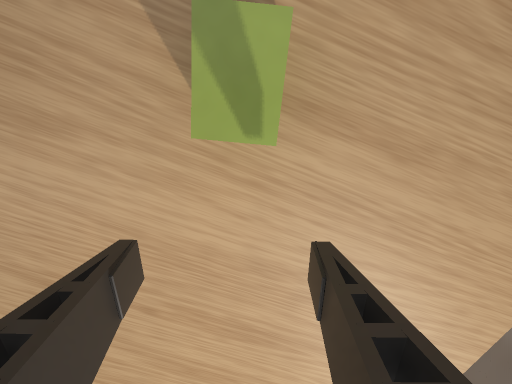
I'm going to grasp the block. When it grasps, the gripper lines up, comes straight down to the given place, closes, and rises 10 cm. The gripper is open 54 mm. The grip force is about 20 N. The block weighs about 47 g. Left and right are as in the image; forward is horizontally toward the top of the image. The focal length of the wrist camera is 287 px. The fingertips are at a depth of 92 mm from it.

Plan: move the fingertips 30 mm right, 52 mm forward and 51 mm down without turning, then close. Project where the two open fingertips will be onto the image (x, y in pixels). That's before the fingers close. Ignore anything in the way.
(240, 79) and (372, 80)

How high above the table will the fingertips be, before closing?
15 mm

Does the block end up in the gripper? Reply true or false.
false
